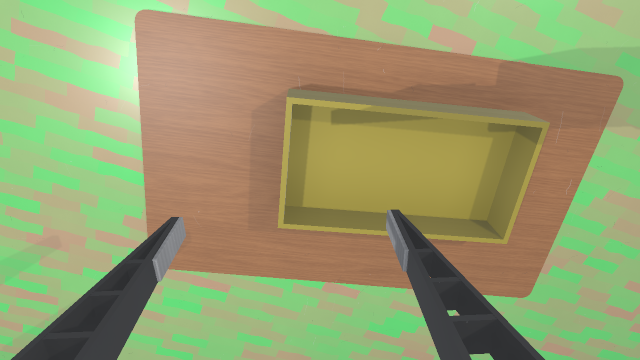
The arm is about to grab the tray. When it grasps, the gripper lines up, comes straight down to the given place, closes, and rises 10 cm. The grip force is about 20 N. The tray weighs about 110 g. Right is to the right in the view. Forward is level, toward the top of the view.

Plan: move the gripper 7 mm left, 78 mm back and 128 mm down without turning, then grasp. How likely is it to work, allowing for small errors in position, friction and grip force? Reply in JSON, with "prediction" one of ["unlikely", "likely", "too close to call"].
{"prediction": "unlikely"}
